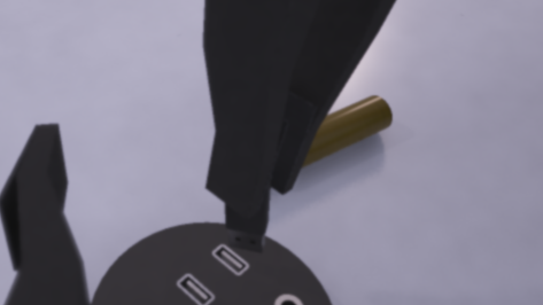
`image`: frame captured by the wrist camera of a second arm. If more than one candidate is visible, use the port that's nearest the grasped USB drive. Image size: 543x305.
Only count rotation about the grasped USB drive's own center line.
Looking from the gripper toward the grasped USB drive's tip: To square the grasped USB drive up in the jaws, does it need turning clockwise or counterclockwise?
Clockwise

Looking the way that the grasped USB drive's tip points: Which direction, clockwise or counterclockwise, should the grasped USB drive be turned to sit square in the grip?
Clockwise

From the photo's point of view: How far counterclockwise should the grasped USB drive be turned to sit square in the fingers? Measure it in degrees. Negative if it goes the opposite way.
-27

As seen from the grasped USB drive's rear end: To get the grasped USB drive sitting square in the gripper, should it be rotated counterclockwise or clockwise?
Clockwise
